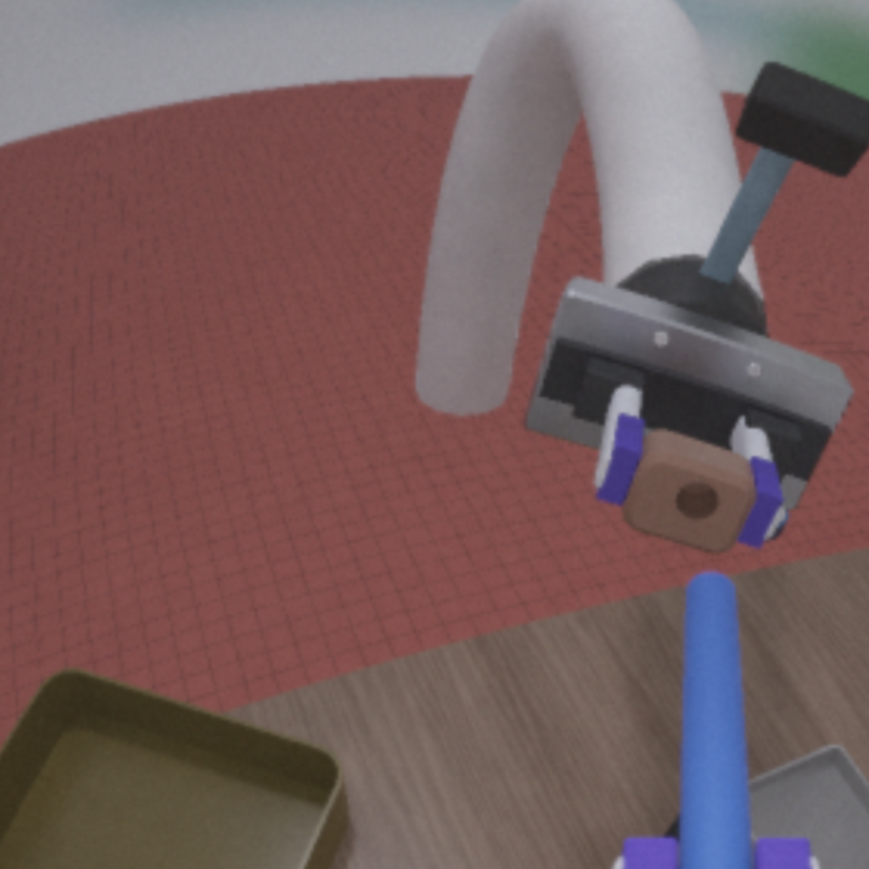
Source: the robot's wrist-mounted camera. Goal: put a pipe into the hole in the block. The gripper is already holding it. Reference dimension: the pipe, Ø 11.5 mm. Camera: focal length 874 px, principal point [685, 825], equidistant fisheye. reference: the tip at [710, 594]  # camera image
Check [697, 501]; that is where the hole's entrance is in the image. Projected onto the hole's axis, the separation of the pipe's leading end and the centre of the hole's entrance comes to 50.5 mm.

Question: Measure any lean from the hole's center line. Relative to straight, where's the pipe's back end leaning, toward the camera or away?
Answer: It's leaning toward the camera.
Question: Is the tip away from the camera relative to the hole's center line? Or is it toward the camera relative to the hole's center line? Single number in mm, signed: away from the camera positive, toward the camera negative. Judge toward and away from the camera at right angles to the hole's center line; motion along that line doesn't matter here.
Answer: -1.1
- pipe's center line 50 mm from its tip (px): [713, 731]
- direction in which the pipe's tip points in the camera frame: [0.01, -0.71, 0.70]
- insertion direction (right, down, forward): [-0.01, -0.74, 0.67]
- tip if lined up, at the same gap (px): [701, 598]
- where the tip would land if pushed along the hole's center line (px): [704, 497]
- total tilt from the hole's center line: 3°
